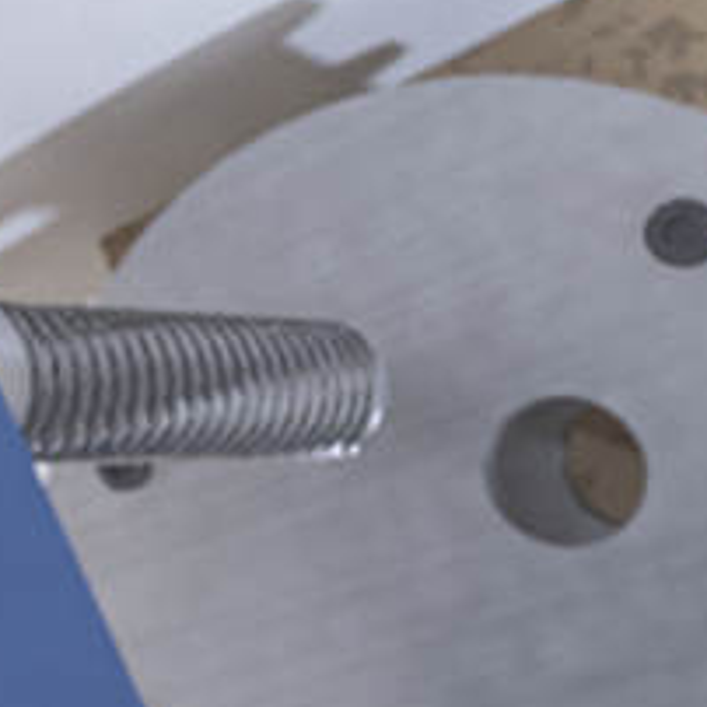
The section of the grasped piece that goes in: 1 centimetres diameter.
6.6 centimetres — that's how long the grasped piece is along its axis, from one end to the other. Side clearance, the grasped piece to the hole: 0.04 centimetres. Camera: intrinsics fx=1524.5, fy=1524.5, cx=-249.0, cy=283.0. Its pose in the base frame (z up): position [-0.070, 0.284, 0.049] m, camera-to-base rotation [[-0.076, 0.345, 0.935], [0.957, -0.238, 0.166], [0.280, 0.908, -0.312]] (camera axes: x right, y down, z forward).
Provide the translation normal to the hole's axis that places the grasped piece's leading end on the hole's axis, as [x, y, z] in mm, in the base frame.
[-6.9, 6.3, 9.9]
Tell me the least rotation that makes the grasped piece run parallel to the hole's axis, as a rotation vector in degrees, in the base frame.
[-5, 4, -15]
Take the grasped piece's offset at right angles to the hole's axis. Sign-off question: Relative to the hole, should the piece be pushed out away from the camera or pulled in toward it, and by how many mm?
In toward the camera, 12.0 mm
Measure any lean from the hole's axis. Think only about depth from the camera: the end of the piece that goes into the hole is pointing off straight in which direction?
Toward the camera
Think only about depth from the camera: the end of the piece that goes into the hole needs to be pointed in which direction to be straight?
Away from the camera
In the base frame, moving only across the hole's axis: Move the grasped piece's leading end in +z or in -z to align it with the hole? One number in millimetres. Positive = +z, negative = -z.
9.9
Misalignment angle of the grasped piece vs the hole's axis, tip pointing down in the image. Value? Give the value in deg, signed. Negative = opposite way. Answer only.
1
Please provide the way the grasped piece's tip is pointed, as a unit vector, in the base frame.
[0.46, 0.88, 0.11]
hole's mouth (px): (562, 470)
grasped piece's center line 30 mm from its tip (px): (14, 383)
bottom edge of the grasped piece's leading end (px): (333, 457)
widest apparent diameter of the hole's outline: 169 px
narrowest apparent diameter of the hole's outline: 150 px
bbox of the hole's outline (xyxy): [481, 394, 648, 547]
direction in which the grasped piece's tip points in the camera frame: [0.84, 0.05, 0.54]
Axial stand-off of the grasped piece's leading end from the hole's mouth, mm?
Unclear from nearly end-on: about 1 to 14 mm. A look from the side would settle it.
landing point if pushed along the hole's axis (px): (380, 390)
